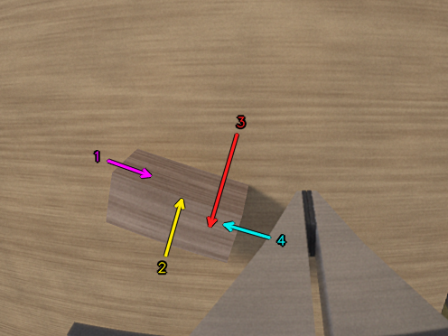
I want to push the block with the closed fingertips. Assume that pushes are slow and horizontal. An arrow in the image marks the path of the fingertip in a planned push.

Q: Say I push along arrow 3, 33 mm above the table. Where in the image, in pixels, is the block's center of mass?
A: (178, 203)

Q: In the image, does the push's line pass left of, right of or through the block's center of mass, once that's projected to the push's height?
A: Right of it

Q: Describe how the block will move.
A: It slides, and turns clockwise by about 35° (seen from above).
